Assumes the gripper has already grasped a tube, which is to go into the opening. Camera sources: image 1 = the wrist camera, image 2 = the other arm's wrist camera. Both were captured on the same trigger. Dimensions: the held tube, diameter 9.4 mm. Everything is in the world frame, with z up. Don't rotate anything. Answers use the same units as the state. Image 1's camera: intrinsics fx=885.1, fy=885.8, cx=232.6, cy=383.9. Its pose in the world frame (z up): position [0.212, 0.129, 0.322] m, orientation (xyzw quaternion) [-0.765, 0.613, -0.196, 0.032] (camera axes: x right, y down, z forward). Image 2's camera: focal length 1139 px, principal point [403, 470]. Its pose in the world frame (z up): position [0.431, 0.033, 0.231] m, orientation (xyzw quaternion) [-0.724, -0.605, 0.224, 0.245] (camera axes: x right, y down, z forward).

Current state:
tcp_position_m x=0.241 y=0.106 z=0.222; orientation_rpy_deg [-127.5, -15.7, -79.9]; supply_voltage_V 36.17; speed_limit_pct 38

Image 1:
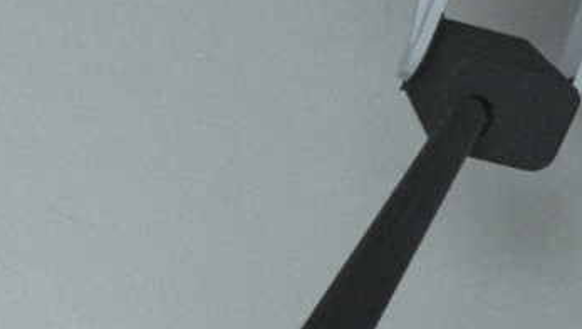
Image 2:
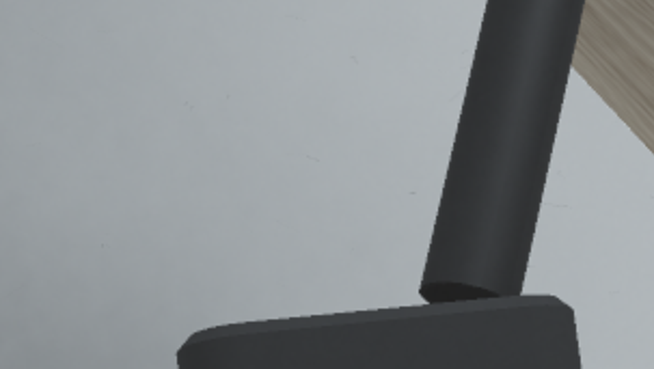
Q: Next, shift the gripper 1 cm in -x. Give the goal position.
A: x=0.231 y=0.106 z=0.222
